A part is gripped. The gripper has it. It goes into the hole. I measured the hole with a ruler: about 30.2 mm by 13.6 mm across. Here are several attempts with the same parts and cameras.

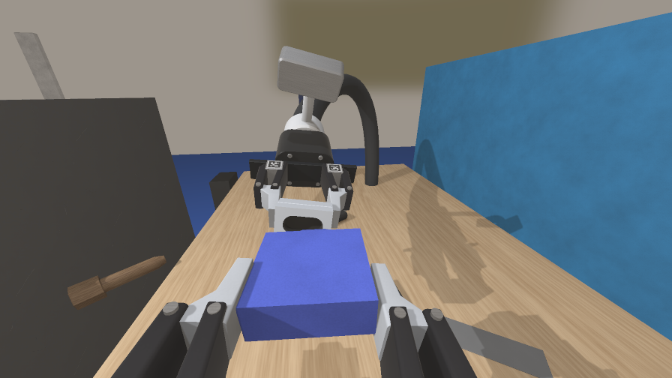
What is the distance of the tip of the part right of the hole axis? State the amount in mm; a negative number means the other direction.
9.6

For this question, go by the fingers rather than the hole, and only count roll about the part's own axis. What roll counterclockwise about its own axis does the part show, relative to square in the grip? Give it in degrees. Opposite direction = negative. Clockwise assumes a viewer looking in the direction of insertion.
7

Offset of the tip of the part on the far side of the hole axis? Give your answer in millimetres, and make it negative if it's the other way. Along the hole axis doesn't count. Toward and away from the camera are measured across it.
-6.9

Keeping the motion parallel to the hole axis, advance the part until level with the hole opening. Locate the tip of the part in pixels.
[316, 219]

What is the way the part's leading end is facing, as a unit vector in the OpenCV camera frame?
[-0.05, -0.41, 0.91]

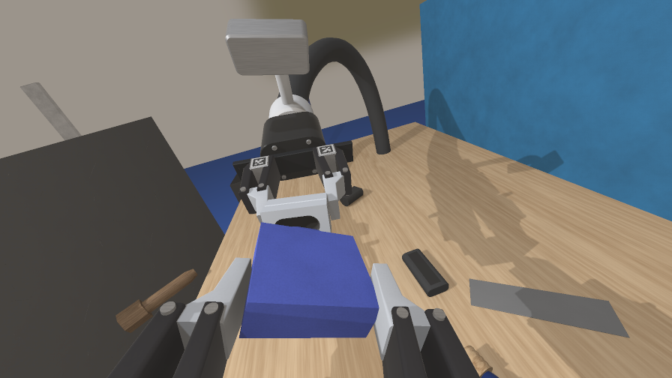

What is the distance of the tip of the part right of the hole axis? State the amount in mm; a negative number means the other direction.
6.0

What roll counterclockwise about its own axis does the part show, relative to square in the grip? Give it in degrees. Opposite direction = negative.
-13

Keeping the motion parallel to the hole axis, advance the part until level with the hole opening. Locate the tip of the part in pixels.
[305, 228]

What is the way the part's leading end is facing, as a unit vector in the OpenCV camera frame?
[-0.19, -0.44, 0.88]

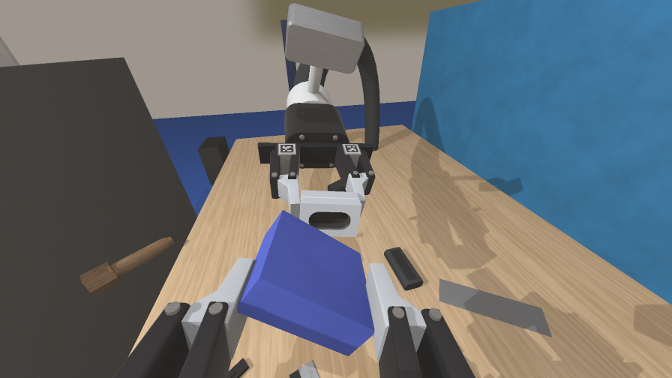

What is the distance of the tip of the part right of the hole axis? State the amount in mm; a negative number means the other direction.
-11.6

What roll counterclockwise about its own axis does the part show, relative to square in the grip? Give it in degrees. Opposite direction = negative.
-30

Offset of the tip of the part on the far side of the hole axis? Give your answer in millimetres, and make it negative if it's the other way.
-2.0

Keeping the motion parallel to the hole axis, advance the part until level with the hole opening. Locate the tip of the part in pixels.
[314, 220]

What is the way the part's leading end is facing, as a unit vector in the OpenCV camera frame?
[-0.05, -0.41, 0.91]

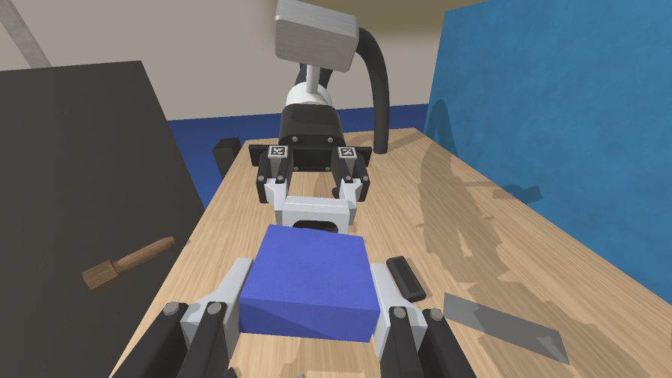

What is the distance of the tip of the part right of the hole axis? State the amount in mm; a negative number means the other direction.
0.0

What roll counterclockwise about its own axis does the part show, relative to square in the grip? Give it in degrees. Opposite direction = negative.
-6

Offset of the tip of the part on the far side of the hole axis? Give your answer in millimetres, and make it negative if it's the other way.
0.0

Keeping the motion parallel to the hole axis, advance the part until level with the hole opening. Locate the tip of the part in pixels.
[315, 230]

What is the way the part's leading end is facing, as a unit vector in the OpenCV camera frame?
[-0.05, -0.41, 0.91]

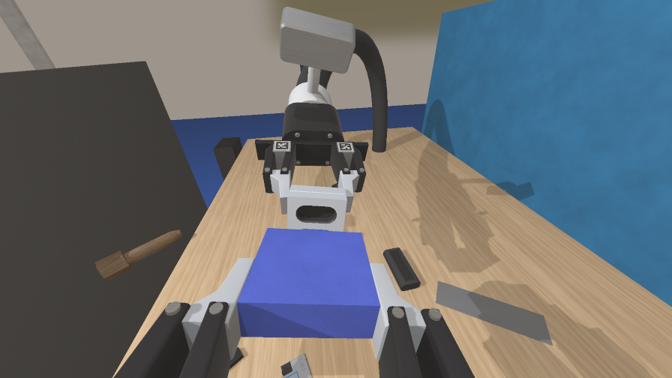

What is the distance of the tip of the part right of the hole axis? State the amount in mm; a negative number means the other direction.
0.0

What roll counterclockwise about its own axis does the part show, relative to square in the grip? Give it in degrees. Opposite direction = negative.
0

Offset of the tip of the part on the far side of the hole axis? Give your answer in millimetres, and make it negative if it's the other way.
0.0

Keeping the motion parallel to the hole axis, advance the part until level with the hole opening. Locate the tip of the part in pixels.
[316, 214]

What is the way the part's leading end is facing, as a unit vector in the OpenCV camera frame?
[-0.05, -0.41, 0.91]

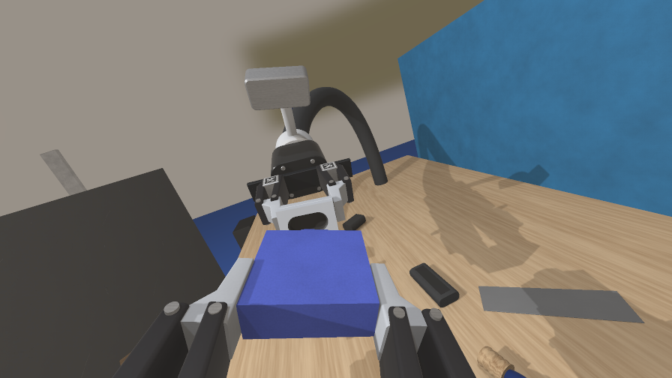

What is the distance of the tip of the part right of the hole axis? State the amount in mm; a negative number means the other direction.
6.4

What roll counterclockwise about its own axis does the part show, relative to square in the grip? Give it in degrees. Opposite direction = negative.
3

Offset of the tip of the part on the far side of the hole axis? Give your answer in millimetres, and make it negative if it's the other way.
-1.4

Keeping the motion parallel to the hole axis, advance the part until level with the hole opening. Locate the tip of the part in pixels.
[316, 223]

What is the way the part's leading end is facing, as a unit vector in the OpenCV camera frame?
[-0.05, -0.41, 0.91]
